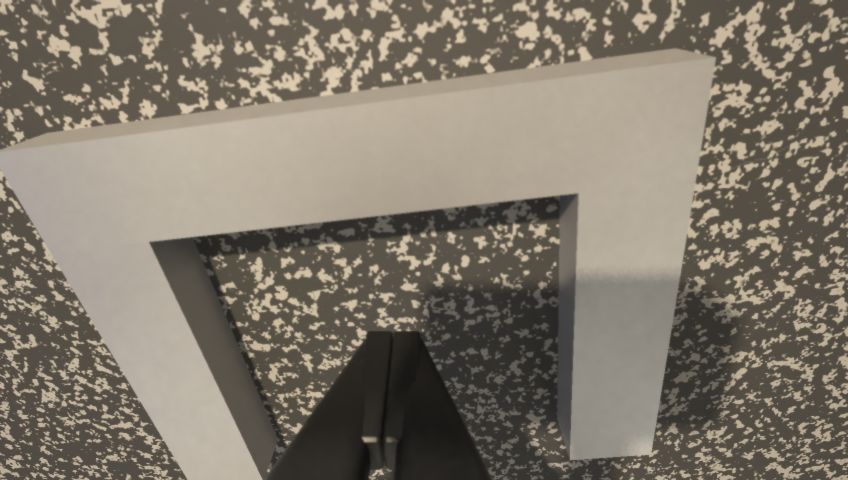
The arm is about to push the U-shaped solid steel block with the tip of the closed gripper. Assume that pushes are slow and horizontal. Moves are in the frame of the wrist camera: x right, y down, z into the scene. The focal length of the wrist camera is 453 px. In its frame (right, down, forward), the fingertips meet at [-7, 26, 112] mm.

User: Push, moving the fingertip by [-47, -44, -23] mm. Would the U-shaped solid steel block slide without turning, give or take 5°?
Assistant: No

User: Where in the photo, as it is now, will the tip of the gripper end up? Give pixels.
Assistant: [149, 149]

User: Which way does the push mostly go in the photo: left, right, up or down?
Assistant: left

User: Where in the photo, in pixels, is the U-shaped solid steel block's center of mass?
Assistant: [375, 271]

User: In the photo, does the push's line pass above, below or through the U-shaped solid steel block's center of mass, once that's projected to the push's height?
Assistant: Below it
